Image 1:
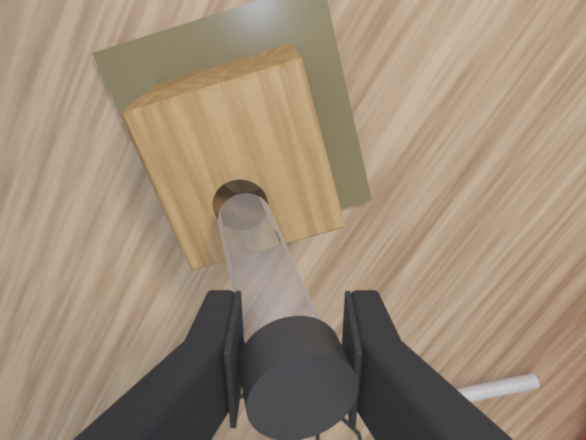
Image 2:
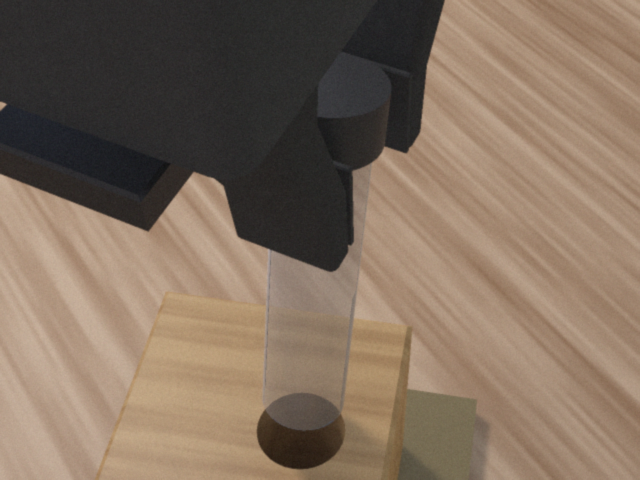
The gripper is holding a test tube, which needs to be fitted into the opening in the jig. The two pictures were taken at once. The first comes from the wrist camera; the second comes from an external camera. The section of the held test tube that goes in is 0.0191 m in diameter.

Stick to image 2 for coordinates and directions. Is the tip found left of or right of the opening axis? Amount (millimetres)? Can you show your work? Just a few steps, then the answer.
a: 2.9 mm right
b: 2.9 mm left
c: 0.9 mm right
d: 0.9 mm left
Tip at [303, 401], opening at [300, 429]
Gap along the axis ≈ 10.1 mm
Pushed straight in, it lands at [304, 424]
Its miss has a component of 3.7 px right
Scale that way ≈ 4.16 px/mm
Offset = 3.7 / 4.16 = 0.9 mm
=> c

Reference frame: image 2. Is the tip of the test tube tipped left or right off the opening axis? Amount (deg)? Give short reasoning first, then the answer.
Tip at [303, 401]
50 mm back along its center line: [316, 236]
If it were straight, that would be at [296, 260]
The difference has a component of 21.5 px right
At about 5.0 px/mm, that's 21.5 / 5.0 = 4.3 mm
Its back end leans asin(4.3 / 50) = 5° that way, so its tip points left
=> 5 deg left

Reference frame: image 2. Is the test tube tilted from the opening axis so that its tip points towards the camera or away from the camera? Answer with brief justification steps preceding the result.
Tip at [303, 401]
50 mm back along its center line: [316, 236]
If it were straight, that would be at [296, 260]
The difference has a component of 24.7 px away from the camera
At about 3.73 px/mm, that's 24.7 / 3.73 = 6.6 mm
Its back end leans asin(6.6 / 50) = 8° that way, so its tip points towards the camera
=> towards

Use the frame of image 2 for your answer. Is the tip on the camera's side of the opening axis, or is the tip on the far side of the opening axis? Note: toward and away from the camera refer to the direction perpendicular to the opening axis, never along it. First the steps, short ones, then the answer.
Image 2: tip at [303, 401], opening at [300, 429]
Image 1: tip at [244, 216], opening at [240, 205]
Let g be the gap along the axis, d the offset away from image 2's camera, and s the offset to the right in image 2
s ≈ 0.9 mm
In image 2 it looks 6.6 mm out along the axis: 0.53 g + 0.85 d = 6.6
In image 1 it looks 3.9 mm out along the axis: 0.4 g - 0.55 d + 0.73 s = 3.9
Solving: g = 10.1 mm, d = 1.5 mm
=> far side

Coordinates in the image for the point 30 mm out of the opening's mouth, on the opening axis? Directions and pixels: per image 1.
[237, 242]

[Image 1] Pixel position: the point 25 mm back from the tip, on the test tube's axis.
[255, 250]

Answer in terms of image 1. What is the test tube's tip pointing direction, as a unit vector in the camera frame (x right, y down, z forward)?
[-0.23, -0.43, 0.87]

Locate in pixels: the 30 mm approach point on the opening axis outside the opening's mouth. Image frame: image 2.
[296, 356]

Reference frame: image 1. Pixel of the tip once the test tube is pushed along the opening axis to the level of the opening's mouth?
[245, 205]

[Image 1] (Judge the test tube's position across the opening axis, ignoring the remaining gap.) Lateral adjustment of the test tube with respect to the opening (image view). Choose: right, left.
Left

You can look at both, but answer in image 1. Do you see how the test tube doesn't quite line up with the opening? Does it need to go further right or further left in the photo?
It needs to go further left.
